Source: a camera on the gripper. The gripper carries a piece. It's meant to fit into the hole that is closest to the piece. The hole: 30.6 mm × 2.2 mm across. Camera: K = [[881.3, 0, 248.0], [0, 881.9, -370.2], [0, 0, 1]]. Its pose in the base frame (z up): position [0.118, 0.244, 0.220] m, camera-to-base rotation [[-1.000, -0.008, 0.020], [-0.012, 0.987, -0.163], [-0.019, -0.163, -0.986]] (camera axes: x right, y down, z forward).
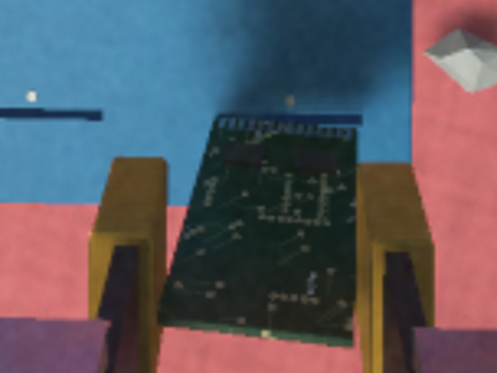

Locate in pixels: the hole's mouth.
(289, 118)
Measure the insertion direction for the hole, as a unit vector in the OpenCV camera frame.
[0.02, 0.02, 1.00]
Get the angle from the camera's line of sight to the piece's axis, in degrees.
32°
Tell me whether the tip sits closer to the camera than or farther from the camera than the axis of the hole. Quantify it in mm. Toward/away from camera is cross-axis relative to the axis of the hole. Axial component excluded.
closer, 0.7 mm
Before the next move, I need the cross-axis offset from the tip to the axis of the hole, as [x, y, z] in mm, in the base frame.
[-0.9, 0.6, -0.1]
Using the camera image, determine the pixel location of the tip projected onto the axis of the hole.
(290, 128)
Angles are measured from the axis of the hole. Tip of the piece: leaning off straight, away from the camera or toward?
Toward
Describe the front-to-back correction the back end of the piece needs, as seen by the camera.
Leaning toward the camera
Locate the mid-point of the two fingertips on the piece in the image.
(261, 236)
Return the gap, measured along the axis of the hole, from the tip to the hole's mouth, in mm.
3.8 mm
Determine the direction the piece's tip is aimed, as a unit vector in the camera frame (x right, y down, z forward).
[0.13, -0.03, 0.99]
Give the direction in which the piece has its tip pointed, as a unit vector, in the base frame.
[-0.11, -0.20, -0.97]
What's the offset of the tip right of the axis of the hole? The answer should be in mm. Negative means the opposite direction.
-0.9
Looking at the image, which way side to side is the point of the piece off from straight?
Right
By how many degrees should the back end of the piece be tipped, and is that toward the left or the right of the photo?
7°, toward the right.
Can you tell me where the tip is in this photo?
(285, 125)
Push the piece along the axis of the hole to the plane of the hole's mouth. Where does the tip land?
(285, 115)
